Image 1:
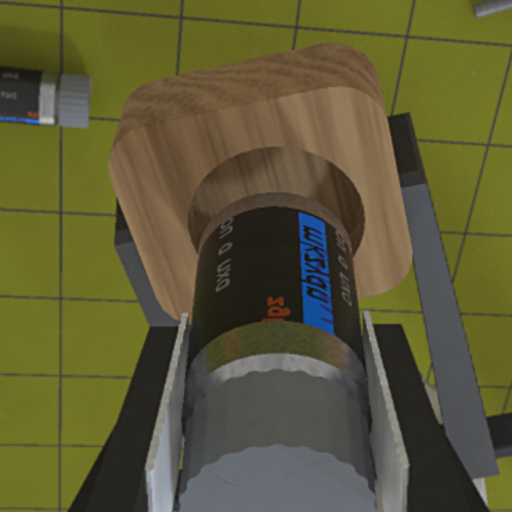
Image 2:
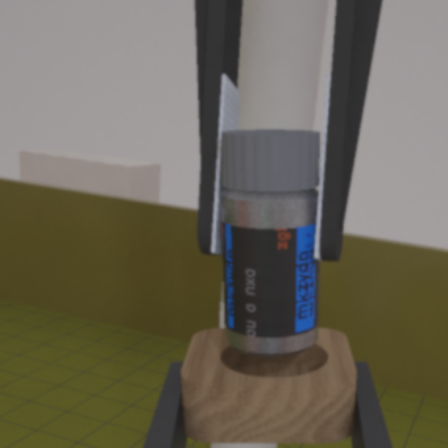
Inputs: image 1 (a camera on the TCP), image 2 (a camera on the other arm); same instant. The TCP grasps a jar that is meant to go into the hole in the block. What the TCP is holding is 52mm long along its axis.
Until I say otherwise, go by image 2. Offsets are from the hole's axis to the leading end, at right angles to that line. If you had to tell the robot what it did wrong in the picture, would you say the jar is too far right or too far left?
I'd say it's too far left.
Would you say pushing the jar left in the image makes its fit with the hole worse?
Yes
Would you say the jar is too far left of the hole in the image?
Yes
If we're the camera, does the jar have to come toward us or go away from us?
away from us
